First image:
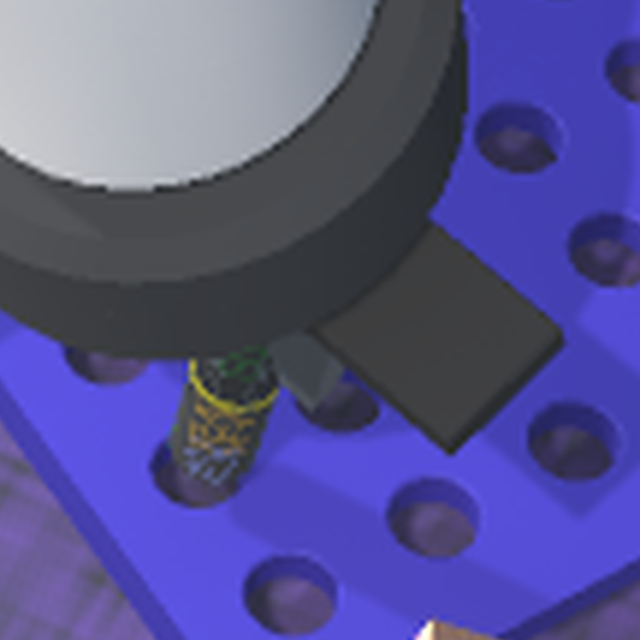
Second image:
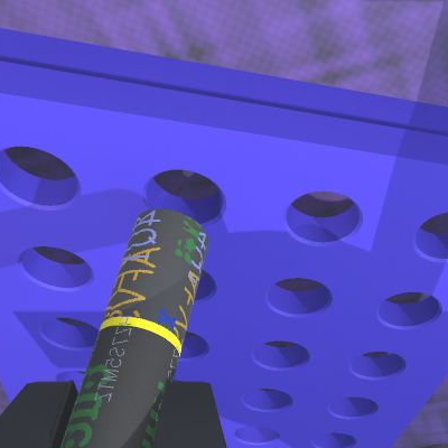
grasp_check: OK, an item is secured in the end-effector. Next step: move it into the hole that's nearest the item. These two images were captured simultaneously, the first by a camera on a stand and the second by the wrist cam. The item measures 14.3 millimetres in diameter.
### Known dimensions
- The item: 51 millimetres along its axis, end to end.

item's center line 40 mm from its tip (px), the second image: [116, 421]
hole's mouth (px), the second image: [184, 201]
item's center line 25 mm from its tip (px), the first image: [237, 366]
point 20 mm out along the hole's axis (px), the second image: [175, 284]
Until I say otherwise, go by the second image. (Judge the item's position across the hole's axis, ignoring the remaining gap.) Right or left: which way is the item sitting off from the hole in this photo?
left
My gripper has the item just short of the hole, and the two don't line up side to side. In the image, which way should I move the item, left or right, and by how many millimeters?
Right, 1.5 mm
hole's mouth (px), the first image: [198, 466]
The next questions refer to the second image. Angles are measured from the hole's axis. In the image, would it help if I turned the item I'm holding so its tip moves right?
No
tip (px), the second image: [172, 233]
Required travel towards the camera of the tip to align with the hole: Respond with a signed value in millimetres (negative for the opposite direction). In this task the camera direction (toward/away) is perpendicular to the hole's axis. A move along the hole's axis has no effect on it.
1.5
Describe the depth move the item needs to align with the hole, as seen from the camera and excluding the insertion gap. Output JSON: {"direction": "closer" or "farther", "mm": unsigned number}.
{"direction": "closer", "mm": 1.5}
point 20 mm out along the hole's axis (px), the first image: [204, 395]
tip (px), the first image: [213, 444]
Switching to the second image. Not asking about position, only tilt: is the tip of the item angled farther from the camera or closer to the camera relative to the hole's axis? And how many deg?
closer, 3°
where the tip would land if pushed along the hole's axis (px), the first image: [211, 470]
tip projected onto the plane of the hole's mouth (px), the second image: [176, 204]
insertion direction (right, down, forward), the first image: [0.00, 0.44, 0.90]
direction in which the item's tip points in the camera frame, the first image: [-0.10, 0.35, 0.93]
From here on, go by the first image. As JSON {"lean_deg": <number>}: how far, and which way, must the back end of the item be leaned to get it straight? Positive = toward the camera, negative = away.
{"lean_deg": -5}
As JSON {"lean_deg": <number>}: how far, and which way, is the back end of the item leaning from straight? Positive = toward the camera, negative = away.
{"lean_deg": 5}
